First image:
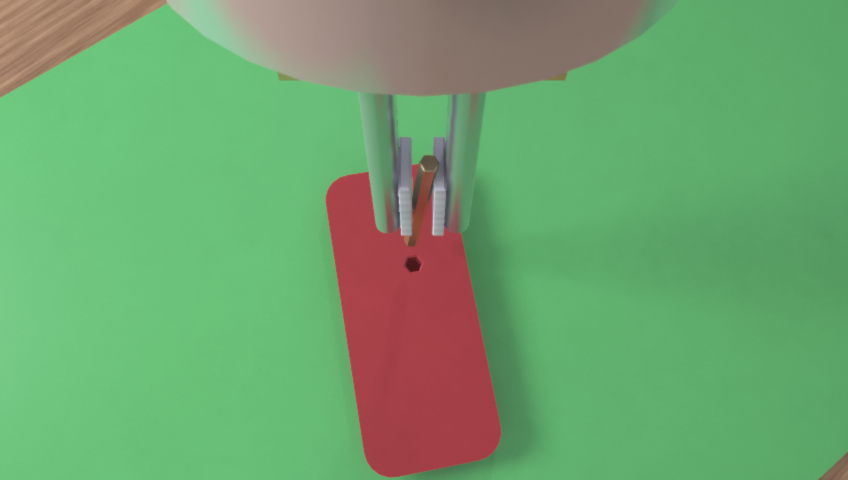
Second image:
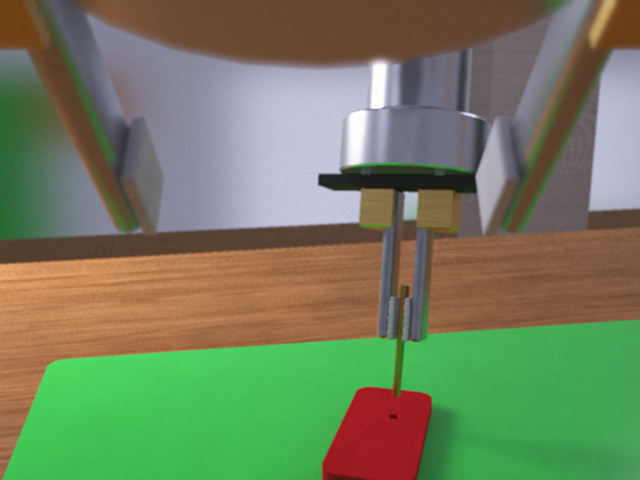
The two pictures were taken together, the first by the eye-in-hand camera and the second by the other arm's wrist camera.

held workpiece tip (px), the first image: [411, 240]
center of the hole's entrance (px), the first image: [413, 264]
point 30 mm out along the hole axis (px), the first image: [418, 239]
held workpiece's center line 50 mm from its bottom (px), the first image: [427, 170]
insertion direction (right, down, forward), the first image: [-0.05, 0.24, 0.97]
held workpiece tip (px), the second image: [396, 395]
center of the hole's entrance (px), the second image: [394, 416]
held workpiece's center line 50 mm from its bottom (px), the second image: [404, 292]
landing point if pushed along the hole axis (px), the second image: [395, 411]
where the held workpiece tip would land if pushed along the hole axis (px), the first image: [410, 247]
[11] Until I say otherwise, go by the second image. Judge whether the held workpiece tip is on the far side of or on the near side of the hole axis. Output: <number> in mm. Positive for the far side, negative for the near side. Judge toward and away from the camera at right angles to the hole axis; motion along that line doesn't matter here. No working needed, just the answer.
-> 5.1
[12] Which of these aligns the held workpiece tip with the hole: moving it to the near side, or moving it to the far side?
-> near side
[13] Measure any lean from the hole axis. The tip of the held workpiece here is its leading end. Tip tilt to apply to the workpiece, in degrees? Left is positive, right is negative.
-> -3°
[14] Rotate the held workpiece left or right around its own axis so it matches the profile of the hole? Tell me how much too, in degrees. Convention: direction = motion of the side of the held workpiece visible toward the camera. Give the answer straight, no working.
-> right, 11°
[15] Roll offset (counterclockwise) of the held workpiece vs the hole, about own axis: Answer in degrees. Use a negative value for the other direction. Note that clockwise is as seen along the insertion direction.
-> -11
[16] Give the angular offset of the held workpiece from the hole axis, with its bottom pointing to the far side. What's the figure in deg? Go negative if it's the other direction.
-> -2
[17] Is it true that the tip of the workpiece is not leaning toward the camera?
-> No
